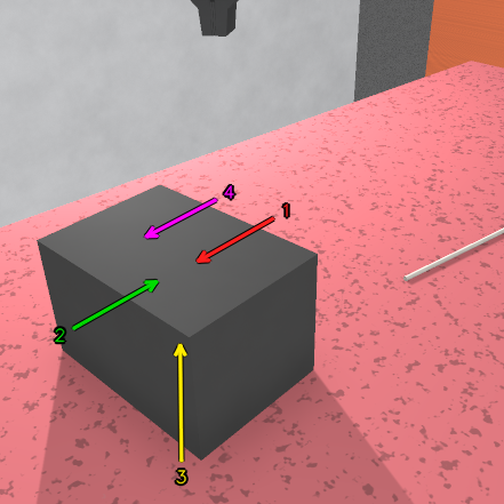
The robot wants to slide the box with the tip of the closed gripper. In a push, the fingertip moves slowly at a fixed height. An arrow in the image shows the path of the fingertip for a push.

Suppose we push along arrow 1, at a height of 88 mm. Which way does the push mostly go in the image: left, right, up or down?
left

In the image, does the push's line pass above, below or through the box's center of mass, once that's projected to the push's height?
Below it

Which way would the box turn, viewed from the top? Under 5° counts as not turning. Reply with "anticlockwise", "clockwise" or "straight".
clockwise
